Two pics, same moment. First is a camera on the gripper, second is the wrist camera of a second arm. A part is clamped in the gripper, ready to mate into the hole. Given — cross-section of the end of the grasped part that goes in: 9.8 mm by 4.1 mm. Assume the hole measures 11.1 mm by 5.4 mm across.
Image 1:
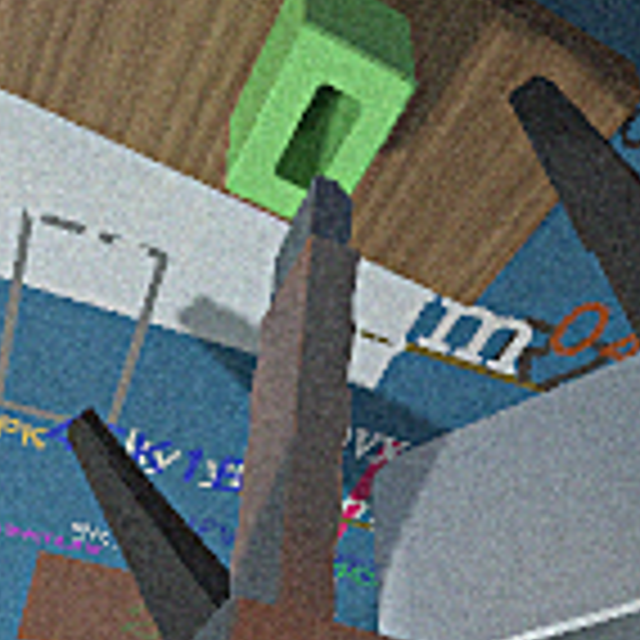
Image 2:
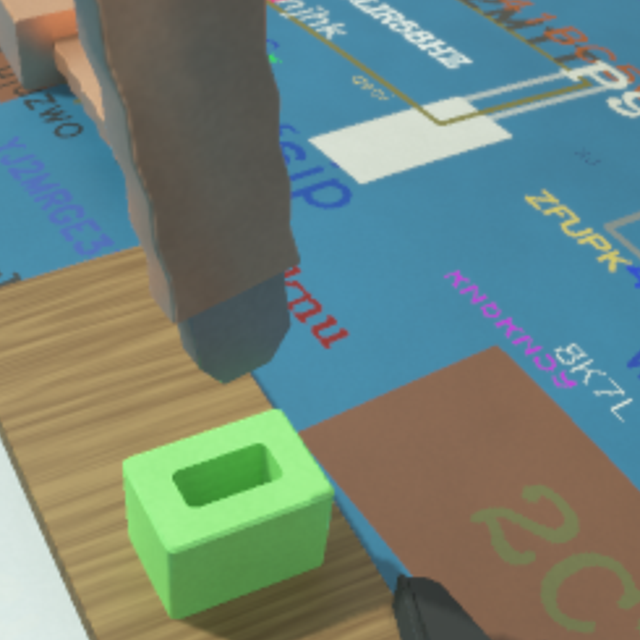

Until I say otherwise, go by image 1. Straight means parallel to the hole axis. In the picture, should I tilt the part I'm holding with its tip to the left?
Yes
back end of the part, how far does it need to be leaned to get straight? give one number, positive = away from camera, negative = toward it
-8°
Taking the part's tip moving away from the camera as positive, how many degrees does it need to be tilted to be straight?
8°
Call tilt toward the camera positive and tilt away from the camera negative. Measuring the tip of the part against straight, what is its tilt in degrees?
+8°
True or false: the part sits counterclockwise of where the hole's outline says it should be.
True.
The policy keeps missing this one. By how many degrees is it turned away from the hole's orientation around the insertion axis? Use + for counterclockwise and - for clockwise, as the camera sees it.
4°
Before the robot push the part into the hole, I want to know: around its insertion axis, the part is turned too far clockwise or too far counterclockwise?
Too far counterclockwise
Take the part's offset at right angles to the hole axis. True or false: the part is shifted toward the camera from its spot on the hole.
True
